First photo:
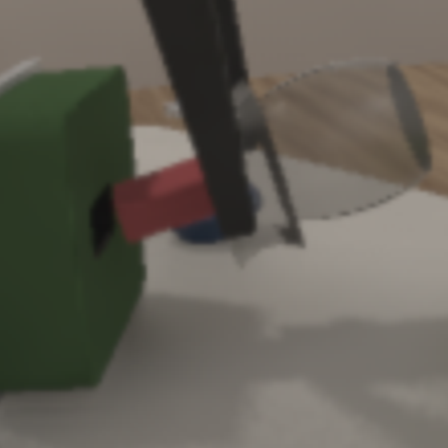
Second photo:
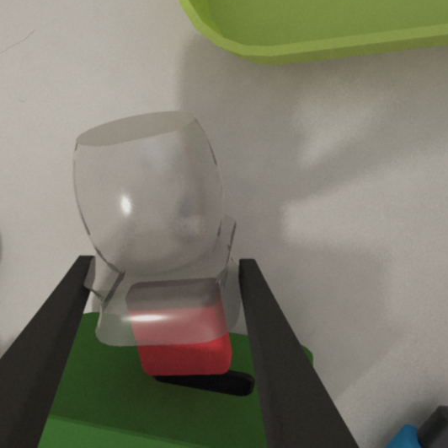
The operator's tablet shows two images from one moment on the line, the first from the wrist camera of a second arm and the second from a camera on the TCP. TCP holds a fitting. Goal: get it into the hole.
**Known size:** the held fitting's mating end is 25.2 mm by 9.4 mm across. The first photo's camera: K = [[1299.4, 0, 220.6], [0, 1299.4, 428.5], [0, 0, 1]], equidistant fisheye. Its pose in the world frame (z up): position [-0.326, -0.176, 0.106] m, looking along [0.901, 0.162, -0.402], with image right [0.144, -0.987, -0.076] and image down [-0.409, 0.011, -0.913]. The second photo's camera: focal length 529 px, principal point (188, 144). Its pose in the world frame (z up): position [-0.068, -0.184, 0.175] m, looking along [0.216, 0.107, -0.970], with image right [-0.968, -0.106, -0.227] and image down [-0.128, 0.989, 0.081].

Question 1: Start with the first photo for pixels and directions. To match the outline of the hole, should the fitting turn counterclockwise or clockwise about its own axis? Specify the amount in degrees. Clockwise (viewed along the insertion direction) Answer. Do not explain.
2 degrees clockwise
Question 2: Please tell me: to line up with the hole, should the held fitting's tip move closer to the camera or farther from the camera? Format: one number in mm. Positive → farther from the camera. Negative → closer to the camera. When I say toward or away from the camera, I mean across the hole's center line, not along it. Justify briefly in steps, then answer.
The first photo: tip at (120, 213), hole at (103, 220)
The second photo: tip at (188, 363), hole at (203, 377)
Let g be the gap along the axis, d the offset away from the first photo's camera, and s the offset downward in the first photo
s ≈ -1.2 mm
In the first photo it looks 4.0 mm out along the axis: 0.98 g + 0.2 d = 4.0
In the second photo it looks -4.6 mm across the axis (right is positive): -0.91 d + 0.41 s = -4.6
Solving: g = 3.2 mm, d = 4.5 mm
So: -4.5
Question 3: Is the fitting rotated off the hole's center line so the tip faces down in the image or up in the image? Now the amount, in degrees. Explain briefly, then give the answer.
Tip at (120, 213)
50 mm back along its center line: (326, 143)
If it were straight, that would be at (339, 202)
The difference has a component of 60.0 px up in the image
At about 4.37 px/mm, that's 60.0 / 4.37 = 13.7 mm
Its tail end leans asin(13.7 / 50) = 16° that way, so its tip points down in the image
So: 16 degrees down
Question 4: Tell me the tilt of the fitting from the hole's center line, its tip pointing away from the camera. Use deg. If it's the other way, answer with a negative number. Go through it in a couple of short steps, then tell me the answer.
If it were straight, the fitting would be seen about 80° from end-on
It's seen about 87° from end-on
Its tail end leans 87 - 80 = 7° farther from the camera, so its tip points closer to the camera
So: -7
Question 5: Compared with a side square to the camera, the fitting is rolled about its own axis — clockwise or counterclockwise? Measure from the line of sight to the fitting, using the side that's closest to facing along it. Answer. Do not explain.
Counterclockwise
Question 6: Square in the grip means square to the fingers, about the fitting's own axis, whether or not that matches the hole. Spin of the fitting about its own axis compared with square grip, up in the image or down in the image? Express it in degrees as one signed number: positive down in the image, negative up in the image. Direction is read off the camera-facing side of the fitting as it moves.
-11
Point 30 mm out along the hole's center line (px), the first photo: (234, 212)
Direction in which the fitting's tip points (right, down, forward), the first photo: [-0.95, 0.32, 0.03]
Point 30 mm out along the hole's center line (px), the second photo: (209, 273)
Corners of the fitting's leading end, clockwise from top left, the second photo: (152, 354), (231, 351), (227, 374), (144, 375)
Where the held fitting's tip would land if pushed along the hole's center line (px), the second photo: (187, 374)
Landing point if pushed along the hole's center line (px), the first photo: (106, 214)
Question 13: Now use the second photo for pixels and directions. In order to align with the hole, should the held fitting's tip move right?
Yes
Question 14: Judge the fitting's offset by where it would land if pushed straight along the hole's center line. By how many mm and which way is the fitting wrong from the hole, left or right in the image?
4.6 mm left
